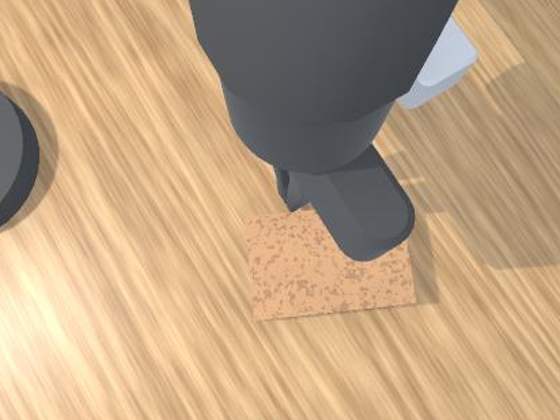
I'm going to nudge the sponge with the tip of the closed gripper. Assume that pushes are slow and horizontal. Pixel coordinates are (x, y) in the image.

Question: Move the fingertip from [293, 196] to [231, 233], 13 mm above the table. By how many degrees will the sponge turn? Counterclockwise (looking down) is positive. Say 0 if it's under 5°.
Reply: 12
